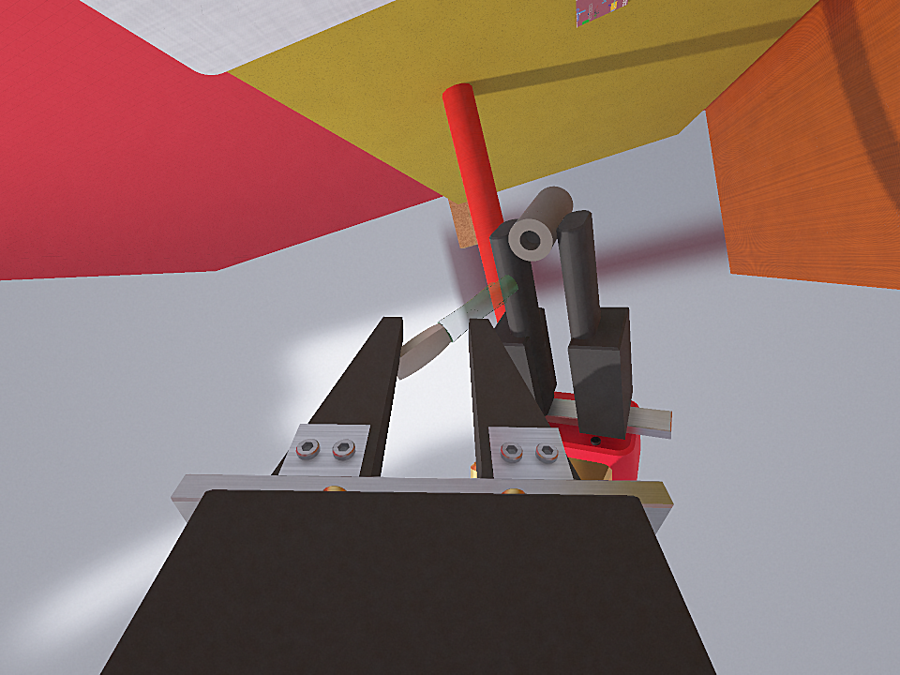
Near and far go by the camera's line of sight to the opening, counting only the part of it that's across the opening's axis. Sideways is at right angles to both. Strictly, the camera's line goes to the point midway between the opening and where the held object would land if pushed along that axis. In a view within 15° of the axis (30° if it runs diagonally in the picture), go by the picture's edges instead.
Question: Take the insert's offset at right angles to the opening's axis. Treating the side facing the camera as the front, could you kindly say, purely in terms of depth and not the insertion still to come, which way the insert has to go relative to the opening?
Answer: Toward the front
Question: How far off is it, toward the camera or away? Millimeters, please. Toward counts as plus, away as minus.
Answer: -8.5 mm
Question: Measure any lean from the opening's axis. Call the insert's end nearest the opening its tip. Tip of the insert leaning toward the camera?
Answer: Yes
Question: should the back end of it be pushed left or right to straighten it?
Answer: right
